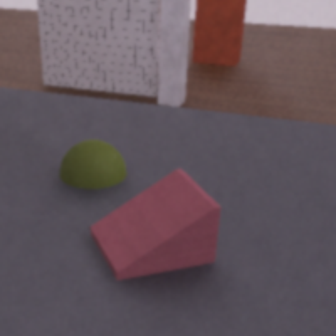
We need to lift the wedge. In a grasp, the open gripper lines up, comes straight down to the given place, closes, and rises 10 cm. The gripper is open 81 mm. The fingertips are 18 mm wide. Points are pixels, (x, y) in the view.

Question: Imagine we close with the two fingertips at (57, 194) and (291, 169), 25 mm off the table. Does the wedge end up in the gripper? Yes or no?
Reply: No
